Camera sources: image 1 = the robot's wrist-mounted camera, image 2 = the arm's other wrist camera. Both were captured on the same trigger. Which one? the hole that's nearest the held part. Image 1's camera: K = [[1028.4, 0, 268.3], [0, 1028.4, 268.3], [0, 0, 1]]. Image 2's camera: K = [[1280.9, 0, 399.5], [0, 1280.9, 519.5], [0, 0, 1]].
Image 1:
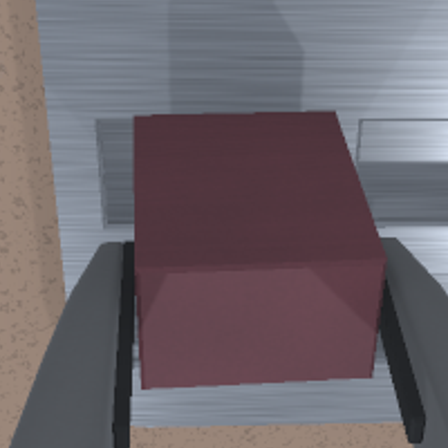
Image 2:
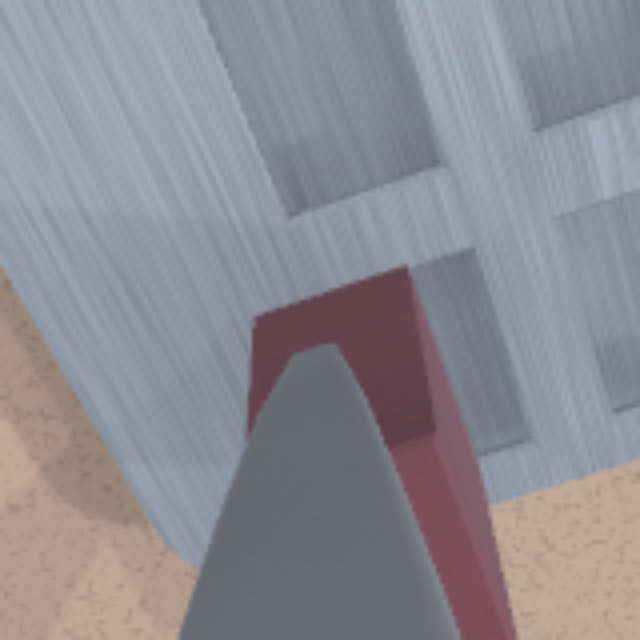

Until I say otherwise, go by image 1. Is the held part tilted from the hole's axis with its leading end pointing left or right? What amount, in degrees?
left, 3°
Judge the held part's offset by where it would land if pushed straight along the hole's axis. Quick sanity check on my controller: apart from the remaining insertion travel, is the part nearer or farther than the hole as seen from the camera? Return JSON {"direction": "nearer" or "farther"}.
{"direction": "nearer"}
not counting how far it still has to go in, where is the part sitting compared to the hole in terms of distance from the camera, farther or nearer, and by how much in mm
nearer, 8 mm
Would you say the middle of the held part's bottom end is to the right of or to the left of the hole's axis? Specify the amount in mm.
right, 7 mm
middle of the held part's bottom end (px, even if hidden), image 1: (234, 167)
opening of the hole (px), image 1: (196, 175)
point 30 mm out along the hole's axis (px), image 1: (197, 265)
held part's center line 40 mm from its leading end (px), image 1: (256, 300)
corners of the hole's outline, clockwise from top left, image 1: (99, 122), (291, 123), (286, 224), (107, 226)
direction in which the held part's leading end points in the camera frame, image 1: [-0.11, -0.59, 0.80]
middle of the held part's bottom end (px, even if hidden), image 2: (371, 394)
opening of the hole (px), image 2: (431, 376)
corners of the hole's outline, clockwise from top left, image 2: (321, 302), (469, 252), (532, 444), (397, 486)
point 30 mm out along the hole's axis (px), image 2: (453, 488)
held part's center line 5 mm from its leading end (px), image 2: (373, 411)
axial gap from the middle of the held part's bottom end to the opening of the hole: 11 mm
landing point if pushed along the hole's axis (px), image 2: (367, 357)
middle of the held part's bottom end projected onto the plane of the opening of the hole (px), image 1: (232, 138)
